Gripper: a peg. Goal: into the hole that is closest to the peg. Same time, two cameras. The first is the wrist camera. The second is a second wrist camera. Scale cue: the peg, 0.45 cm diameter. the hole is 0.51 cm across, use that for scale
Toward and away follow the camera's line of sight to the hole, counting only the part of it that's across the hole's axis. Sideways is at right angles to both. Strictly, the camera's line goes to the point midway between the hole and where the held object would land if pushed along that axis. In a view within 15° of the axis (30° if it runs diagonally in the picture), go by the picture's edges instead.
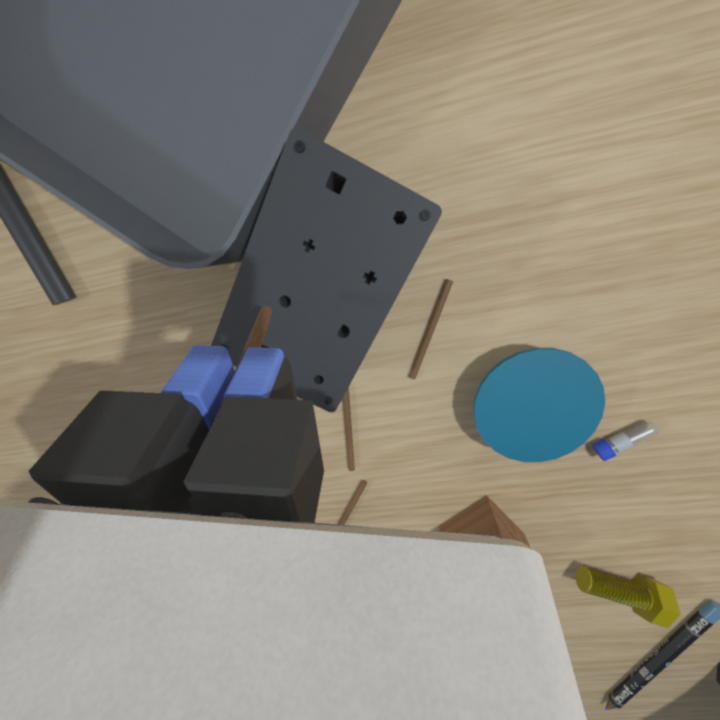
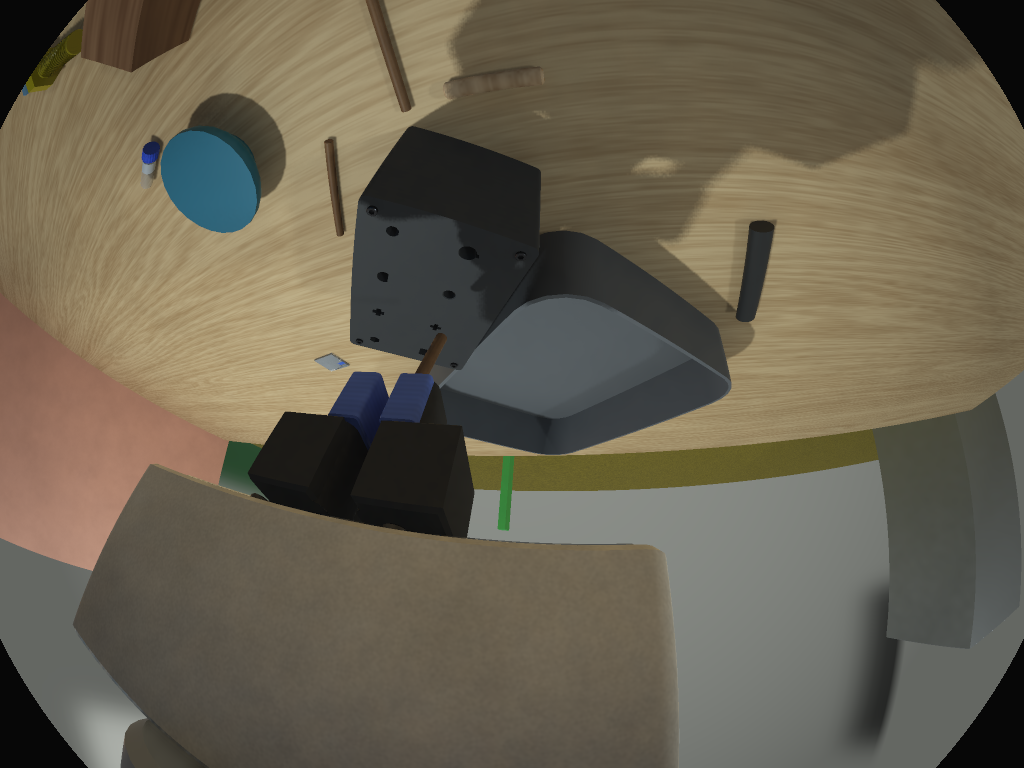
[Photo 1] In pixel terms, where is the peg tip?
(266, 311)

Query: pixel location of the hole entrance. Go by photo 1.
(284, 301)

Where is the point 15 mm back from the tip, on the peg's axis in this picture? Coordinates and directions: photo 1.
(257, 333)

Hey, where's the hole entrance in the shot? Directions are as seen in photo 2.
(449, 295)

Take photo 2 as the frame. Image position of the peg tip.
(441, 337)

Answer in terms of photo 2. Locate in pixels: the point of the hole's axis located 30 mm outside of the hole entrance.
(435, 357)

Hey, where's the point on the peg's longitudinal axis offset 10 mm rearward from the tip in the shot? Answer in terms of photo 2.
(432, 354)

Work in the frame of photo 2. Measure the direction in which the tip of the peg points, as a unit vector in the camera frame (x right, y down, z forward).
[0.19, -0.69, 0.70]

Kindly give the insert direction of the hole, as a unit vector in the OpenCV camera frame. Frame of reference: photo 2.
[0.07, -0.89, 0.44]

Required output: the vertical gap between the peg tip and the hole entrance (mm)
21 mm

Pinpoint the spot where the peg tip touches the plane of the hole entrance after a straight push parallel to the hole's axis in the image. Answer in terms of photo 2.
(450, 294)

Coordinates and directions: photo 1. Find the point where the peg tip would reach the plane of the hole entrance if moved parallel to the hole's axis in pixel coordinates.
(283, 302)

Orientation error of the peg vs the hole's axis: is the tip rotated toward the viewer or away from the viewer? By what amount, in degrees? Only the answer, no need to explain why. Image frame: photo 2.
Away, 16°

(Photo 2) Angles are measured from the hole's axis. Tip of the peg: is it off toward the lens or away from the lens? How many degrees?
Away from the lens, 16°

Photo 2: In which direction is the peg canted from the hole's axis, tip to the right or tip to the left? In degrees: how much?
Right, 12°

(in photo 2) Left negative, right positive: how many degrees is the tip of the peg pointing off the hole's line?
12°

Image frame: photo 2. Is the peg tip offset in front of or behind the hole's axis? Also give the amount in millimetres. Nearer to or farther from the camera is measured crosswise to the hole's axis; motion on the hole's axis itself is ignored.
0 mm
